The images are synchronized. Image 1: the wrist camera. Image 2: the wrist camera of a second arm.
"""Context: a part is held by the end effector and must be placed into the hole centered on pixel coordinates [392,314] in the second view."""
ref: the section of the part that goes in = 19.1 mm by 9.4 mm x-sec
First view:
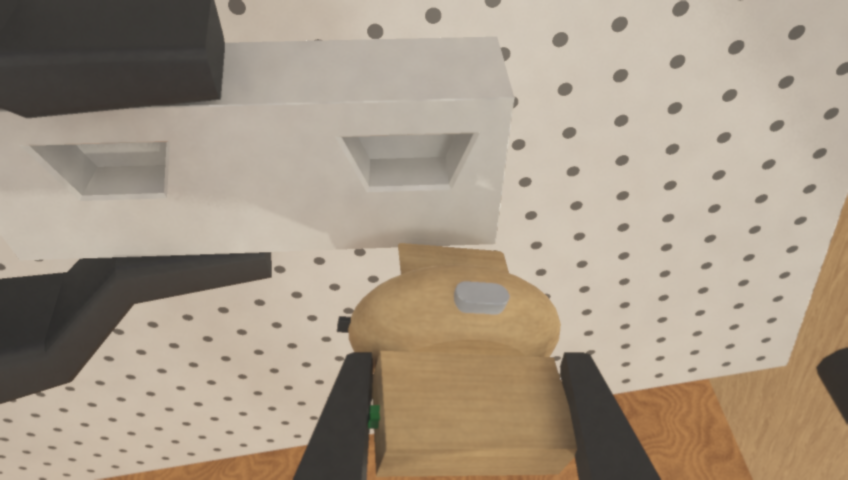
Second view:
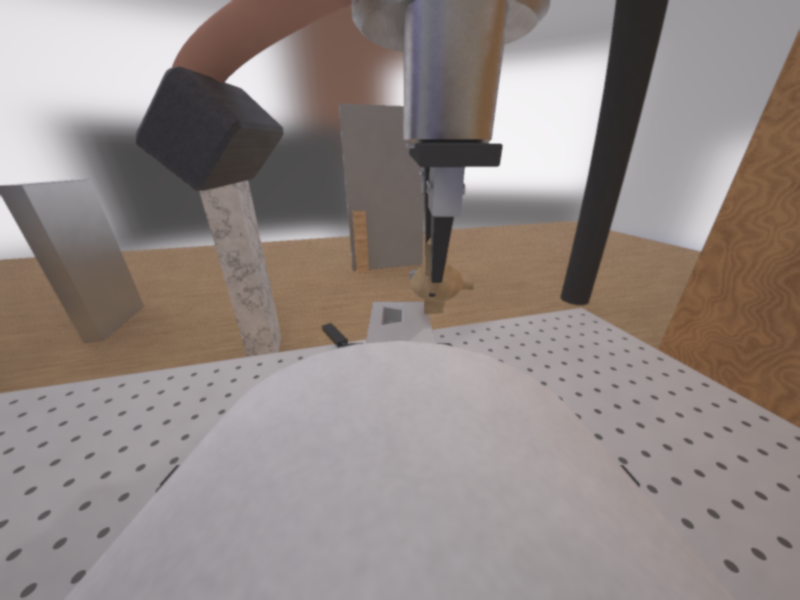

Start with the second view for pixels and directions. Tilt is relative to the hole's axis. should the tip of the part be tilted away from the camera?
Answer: yes

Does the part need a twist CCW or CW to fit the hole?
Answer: It needs a 13° twist CCW.

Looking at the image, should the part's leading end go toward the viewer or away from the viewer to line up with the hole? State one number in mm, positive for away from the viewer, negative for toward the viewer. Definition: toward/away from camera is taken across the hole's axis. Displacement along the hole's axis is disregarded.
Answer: -7.2

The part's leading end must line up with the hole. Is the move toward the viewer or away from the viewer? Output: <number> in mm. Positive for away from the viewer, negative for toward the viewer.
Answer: -7.2
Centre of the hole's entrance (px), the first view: [408, 163]
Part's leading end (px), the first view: [444, 264]
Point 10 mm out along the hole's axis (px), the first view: [410, 208]
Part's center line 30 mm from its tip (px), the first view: [471, 419]
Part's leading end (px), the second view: [435, 308]
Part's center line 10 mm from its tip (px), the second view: [436, 290]
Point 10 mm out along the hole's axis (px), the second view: [392, 296]
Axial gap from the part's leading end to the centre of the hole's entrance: 0.7 mm
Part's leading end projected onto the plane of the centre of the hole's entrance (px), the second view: [435, 309]
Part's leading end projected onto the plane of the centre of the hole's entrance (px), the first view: [444, 261]

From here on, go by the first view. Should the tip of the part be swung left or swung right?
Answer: It should be swung right.

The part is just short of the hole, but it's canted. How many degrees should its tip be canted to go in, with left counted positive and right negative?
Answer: -3°
